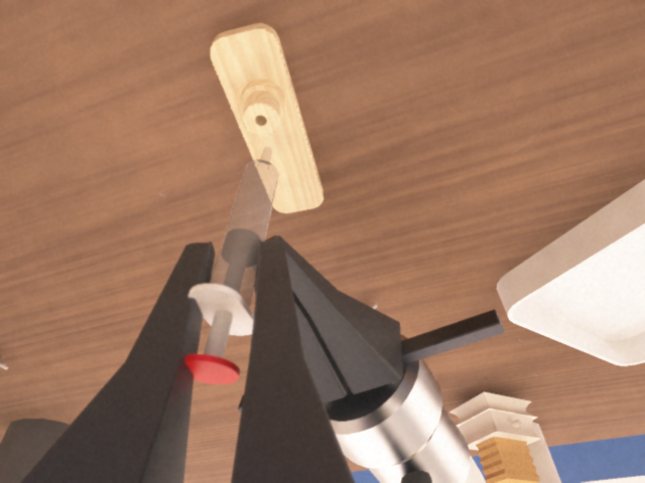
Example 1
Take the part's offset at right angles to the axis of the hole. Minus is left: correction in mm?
-4 mm
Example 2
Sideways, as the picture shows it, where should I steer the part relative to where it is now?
Further left
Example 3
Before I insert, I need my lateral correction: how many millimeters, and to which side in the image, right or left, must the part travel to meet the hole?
4 mm, left
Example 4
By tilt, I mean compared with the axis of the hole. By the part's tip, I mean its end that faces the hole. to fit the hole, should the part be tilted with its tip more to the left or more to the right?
left
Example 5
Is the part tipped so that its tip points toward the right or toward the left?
Its tip points toward the right.
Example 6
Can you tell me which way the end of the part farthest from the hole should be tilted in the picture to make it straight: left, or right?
Right
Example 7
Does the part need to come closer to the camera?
Yes.
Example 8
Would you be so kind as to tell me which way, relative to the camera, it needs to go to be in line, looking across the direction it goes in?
Toward the camera
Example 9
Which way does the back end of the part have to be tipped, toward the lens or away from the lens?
Toward the lens
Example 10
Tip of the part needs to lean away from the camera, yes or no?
Yes
